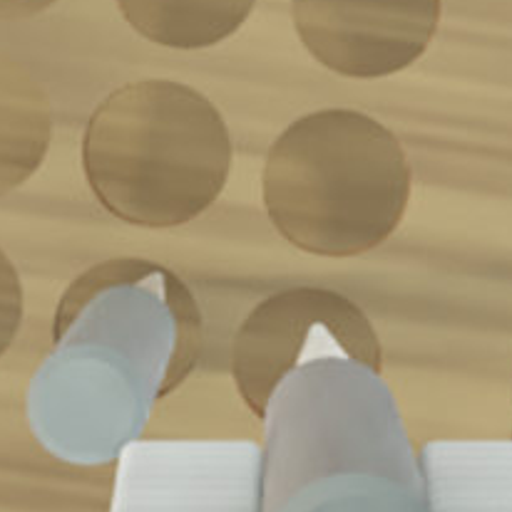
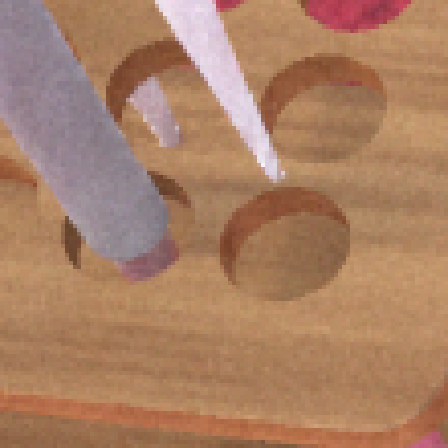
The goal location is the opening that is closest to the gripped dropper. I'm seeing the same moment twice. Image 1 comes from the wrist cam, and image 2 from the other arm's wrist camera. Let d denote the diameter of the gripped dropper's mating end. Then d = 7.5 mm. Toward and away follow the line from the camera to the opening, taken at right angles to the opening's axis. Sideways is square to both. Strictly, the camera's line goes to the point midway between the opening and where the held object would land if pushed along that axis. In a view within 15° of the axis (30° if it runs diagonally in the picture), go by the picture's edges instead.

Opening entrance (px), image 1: [306, 360]
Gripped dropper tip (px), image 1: [317, 331]
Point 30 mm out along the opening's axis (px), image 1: [310, 408]
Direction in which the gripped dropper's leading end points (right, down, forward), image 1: [0.00, -0.03, 1.00]
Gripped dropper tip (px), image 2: [275, 175]
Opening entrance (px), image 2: [284, 244]
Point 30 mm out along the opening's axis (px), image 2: [200, 89]
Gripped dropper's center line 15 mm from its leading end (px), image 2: [234, 95]
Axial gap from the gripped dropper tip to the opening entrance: 8.0 mm
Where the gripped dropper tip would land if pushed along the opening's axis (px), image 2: [296, 213]
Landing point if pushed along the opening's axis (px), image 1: [316, 321]

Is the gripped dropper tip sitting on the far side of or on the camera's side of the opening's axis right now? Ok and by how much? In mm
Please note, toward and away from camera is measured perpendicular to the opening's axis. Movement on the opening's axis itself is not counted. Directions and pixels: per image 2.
3.0 mm to the far side

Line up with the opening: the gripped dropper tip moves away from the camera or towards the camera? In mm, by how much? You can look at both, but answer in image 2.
3.0 mm towards

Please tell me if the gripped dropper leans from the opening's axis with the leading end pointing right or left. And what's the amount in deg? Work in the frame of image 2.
0°

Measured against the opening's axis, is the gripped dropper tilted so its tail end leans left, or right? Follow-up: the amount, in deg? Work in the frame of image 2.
0°

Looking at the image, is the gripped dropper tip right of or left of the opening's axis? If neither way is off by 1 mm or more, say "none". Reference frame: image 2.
Right

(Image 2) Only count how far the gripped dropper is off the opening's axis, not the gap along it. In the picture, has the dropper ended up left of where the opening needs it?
No

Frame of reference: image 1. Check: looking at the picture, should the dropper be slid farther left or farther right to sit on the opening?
Farther left
